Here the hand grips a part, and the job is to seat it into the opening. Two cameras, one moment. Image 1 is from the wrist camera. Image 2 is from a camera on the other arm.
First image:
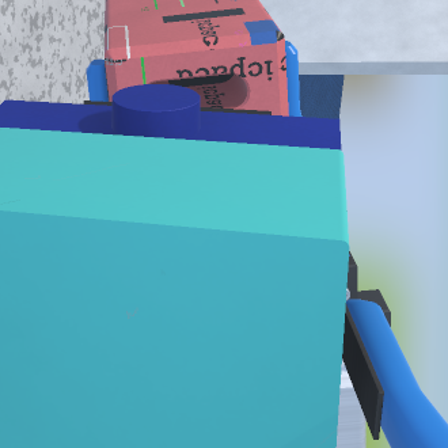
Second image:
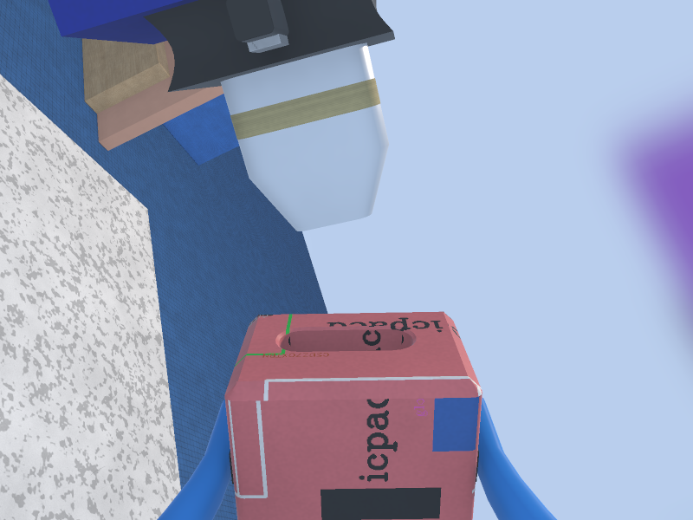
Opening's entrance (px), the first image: [194, 96]
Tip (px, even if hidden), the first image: [194, 123]
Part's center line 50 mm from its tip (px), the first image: [154, 223]
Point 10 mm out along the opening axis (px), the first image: [198, 110]
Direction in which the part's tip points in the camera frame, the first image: [0.23, -0.28, 0.93]
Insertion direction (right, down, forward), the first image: [0.00, -0.30, 0.95]
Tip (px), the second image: [333, 221]
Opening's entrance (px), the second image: [345, 338]
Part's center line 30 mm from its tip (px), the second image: [289, 51]
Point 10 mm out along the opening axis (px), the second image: [345, 290]
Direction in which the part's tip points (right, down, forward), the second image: [0.24, 0.93, 0.29]
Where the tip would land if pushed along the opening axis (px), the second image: [336, 333]
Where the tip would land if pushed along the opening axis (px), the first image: [186, 89]

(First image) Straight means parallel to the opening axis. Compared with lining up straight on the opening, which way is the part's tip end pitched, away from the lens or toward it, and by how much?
Away from the lens, 5°

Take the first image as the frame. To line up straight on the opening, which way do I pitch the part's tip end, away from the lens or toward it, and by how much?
Toward the lens, 5°

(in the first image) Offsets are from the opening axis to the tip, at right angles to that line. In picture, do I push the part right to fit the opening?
Yes

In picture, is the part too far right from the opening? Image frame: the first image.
No

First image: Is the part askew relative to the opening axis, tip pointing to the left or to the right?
Right

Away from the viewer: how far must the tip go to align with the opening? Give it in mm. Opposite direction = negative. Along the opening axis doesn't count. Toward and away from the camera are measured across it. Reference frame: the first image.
2.2

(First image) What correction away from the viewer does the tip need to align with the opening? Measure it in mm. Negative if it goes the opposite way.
2.2

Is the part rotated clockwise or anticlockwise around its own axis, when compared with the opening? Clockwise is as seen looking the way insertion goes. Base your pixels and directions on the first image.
Clockwise

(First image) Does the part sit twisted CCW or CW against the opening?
It sits twisted 5° CW.

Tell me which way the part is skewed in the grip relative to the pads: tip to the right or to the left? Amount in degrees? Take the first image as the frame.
Right, 13°

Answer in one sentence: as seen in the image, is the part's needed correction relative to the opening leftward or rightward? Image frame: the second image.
Its needed correction is rightward.

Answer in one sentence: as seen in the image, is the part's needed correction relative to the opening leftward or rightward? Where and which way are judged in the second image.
Its needed correction is rightward.

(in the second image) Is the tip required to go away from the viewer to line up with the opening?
No

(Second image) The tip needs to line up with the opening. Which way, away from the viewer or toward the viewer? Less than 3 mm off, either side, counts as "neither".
neither
